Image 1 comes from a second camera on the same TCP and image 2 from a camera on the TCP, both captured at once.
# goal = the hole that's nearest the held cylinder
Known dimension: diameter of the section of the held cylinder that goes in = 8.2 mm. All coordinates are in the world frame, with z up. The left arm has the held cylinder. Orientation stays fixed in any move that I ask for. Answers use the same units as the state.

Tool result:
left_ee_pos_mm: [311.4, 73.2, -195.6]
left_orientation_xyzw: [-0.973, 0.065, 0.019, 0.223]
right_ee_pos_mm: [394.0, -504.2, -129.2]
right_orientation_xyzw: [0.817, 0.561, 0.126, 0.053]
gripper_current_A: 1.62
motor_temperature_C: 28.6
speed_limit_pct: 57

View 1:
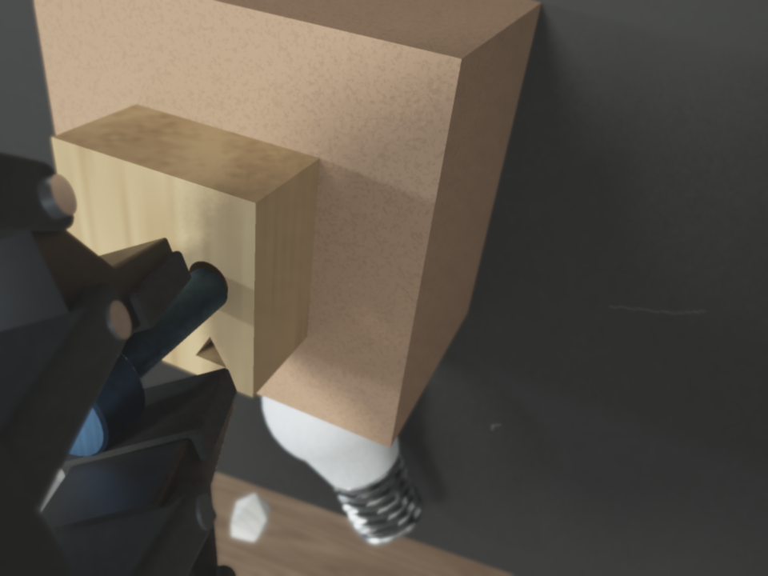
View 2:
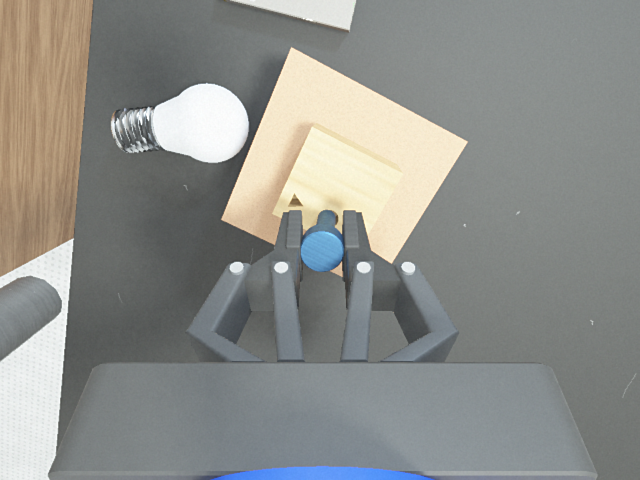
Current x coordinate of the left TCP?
311.4
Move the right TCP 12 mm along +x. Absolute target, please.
[406.0, -504.2, -129.2]
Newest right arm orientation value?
[0.817, 0.561, 0.126, 0.053]
